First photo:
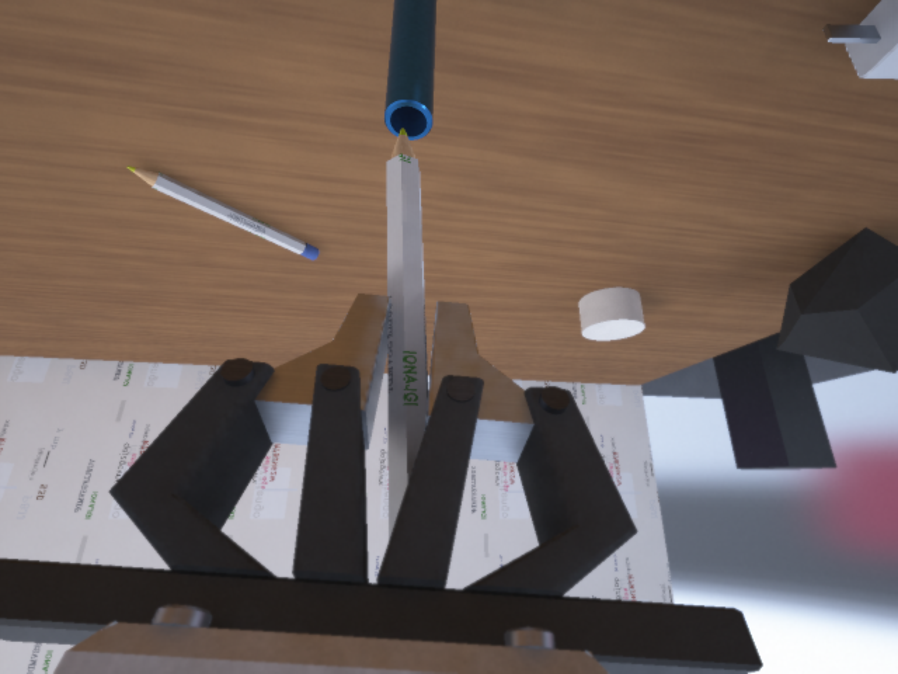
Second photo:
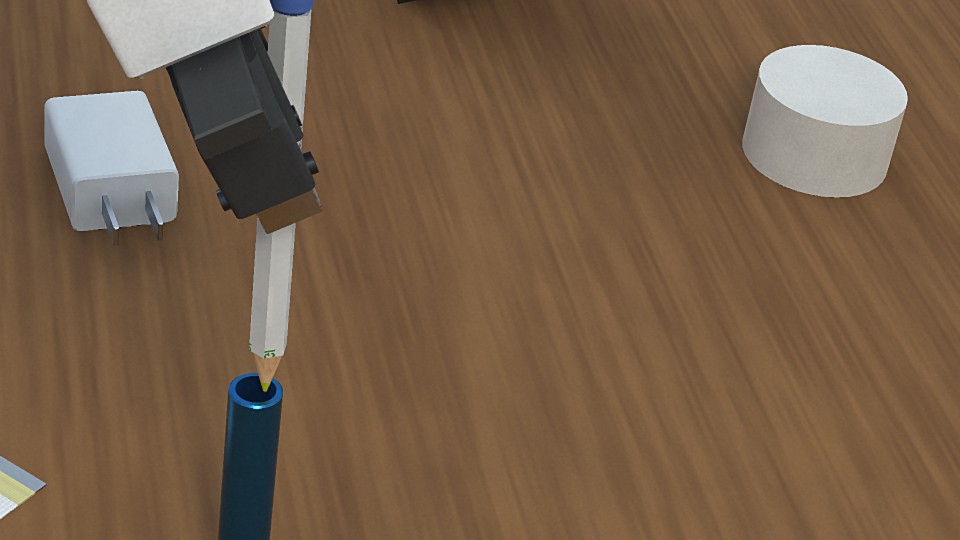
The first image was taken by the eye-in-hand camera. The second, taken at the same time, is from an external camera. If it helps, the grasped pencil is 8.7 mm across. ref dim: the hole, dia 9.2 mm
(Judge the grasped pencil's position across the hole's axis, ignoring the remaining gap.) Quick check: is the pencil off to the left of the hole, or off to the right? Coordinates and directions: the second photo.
It's off to the right.
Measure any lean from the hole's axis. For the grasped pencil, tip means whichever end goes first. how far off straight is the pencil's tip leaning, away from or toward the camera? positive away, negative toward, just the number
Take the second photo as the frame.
-4°
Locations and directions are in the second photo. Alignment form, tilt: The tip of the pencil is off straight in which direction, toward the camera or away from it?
The tip is off straight by 4° toward the camera.
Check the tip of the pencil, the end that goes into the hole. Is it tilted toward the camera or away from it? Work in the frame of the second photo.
Toward the camera
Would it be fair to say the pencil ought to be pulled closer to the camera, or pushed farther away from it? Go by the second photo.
pushed
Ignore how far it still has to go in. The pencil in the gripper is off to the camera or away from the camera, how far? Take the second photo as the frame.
To the camera, 1.0 mm.
